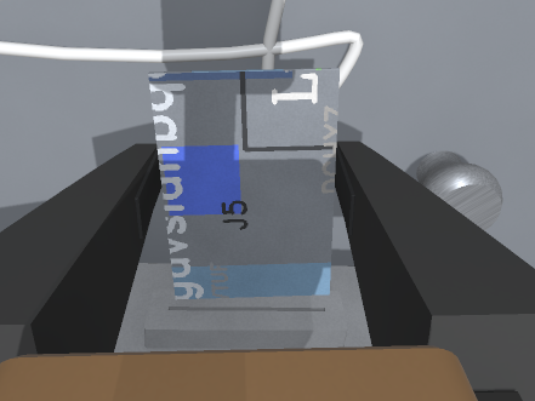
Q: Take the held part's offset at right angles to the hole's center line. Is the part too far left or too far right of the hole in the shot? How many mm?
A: Right, 1.3 mm

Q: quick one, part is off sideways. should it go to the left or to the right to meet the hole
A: to the left

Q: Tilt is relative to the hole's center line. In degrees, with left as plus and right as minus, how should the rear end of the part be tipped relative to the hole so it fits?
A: -5°

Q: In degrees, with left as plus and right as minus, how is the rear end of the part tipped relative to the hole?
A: +5°

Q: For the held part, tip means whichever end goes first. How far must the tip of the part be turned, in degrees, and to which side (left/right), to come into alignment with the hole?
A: 5 degrees, left

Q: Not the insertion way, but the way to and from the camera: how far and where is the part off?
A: 2.9 mm too far from the camera

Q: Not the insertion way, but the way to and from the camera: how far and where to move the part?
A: 2.9 mm closer to the camera

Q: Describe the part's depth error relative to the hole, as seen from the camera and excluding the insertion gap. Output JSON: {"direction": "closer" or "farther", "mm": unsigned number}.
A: {"direction": "farther", "mm": 2.9}

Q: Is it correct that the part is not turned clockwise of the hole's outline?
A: No
